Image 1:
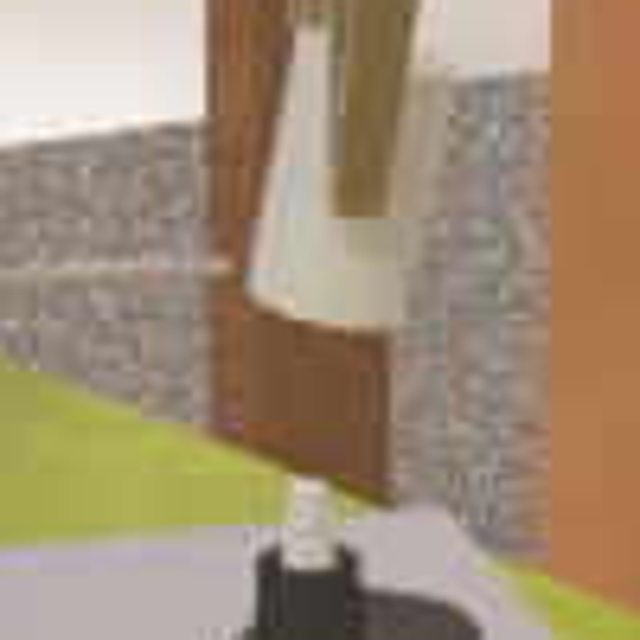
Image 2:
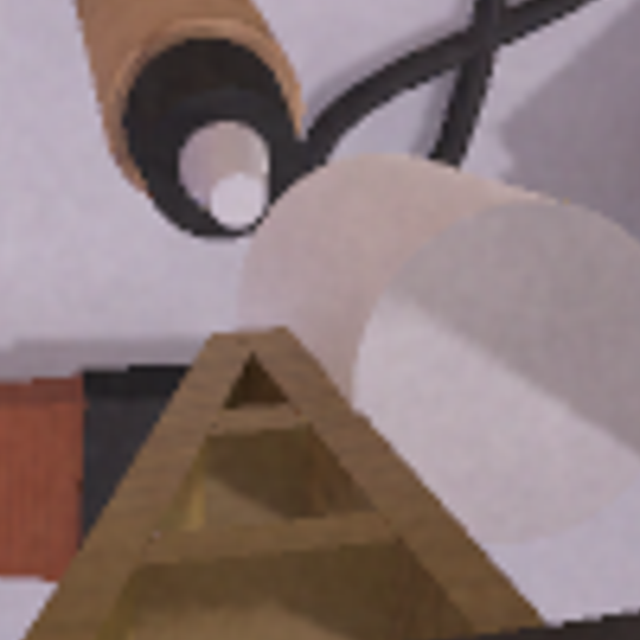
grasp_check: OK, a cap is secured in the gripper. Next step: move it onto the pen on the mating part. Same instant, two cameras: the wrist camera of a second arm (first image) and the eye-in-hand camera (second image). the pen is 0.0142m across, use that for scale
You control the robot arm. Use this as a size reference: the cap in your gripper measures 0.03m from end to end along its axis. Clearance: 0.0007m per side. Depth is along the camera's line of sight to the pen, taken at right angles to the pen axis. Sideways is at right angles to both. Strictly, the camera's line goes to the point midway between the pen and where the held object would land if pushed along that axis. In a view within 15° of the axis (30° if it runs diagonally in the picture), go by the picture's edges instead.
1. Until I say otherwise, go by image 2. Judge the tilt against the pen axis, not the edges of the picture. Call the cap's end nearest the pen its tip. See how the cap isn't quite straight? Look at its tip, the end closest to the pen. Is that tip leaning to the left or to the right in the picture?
Left
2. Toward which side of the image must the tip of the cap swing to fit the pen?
Right
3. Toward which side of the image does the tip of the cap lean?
Left
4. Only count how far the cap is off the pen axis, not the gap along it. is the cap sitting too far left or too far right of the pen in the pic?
too far right
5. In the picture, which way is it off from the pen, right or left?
right
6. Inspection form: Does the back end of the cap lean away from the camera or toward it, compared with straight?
The back end leans 7.8° toward the camera.
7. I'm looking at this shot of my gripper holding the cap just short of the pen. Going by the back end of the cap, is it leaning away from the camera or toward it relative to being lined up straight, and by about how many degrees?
Toward the camera, 7.8°
